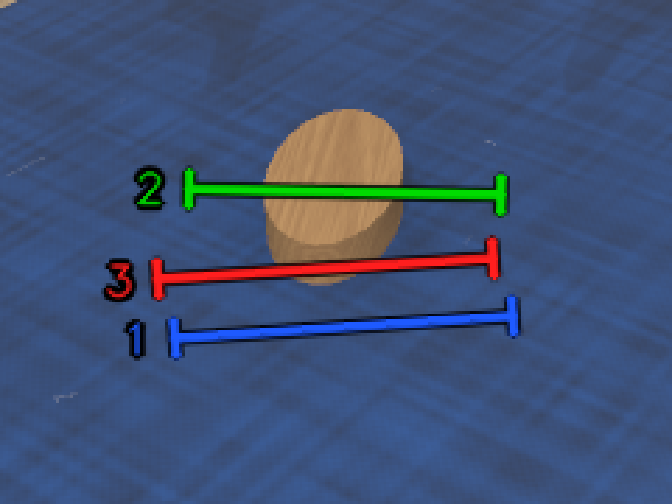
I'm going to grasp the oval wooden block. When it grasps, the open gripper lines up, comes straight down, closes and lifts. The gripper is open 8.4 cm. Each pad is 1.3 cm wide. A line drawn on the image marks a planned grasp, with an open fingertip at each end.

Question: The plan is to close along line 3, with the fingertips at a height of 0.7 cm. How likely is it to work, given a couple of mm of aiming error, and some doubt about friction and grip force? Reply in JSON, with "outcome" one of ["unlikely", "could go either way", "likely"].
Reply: {"outcome": "unlikely"}
